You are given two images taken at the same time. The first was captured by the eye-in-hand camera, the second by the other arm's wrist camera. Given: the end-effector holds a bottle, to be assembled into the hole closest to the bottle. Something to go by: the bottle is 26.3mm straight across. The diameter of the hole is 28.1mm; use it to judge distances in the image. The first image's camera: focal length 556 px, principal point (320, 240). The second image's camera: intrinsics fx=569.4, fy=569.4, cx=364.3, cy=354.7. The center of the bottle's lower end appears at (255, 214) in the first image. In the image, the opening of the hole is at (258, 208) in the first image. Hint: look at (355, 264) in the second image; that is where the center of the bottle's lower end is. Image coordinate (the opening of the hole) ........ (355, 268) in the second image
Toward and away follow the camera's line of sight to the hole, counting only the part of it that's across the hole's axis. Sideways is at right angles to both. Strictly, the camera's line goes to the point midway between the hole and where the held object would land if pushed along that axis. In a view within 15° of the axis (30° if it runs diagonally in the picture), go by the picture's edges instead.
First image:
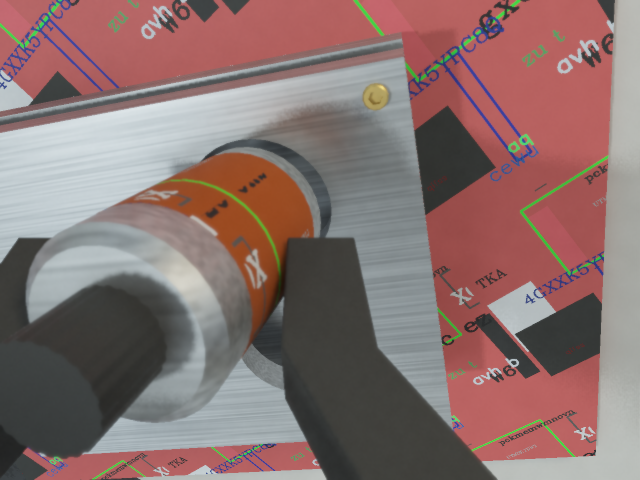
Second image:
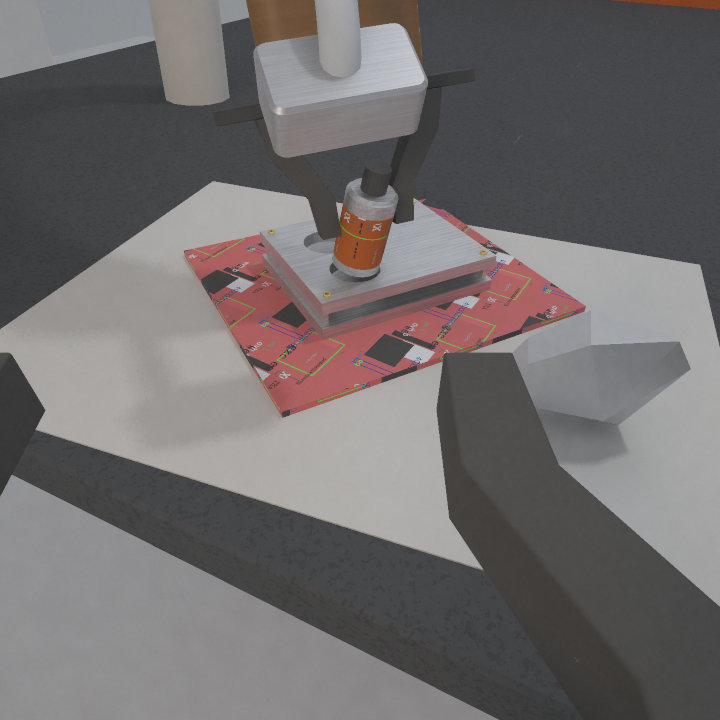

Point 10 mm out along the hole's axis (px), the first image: (247, 234)
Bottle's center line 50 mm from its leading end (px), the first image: (93, 355)
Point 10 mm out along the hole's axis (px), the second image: (355, 252)
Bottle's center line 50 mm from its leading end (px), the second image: (375, 182)
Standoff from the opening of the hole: 2.5 mm
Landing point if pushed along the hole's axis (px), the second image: (355, 268)
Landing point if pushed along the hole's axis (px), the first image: (258, 208)
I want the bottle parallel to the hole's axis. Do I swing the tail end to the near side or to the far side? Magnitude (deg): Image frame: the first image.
Far side, 4.9°
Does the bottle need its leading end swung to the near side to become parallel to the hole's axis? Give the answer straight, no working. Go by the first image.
Yes
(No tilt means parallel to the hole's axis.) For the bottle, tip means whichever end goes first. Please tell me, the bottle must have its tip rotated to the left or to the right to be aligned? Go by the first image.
To the left.
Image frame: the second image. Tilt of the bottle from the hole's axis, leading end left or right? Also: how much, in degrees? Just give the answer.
Left, 10.2°
